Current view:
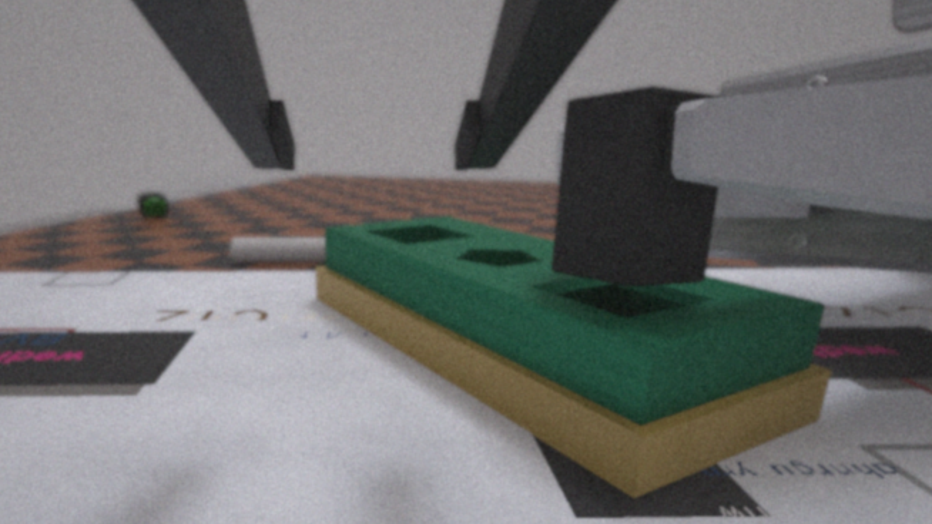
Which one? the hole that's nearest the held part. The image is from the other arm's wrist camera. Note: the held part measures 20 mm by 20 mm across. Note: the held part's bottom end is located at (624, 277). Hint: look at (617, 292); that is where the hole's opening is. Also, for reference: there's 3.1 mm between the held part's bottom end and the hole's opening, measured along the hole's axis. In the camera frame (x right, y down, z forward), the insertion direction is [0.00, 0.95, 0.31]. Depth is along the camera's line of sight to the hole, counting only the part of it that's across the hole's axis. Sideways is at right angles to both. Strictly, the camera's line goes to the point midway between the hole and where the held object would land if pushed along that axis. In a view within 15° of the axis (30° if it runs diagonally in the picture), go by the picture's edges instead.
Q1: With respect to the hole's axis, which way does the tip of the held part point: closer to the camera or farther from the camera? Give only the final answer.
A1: Closer
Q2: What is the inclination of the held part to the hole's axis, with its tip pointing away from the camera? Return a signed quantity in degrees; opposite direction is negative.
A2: -7
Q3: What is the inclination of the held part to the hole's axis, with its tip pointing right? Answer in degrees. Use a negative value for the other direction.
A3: +1
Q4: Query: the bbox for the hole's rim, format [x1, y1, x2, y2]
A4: [542, 274, 698, 313]
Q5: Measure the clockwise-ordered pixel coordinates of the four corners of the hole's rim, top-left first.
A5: (542, 286), (612, 274), (698, 297), (624, 313)
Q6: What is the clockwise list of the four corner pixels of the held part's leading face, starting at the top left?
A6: (554, 272), (621, 269), (700, 282), (628, 286)
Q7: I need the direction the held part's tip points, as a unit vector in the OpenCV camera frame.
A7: [-0.03, 0.98, 0.21]
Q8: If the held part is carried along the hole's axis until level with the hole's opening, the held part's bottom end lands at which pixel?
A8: (622, 292)
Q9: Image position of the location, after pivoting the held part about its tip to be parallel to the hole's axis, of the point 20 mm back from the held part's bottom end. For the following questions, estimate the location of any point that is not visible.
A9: (638, 174)
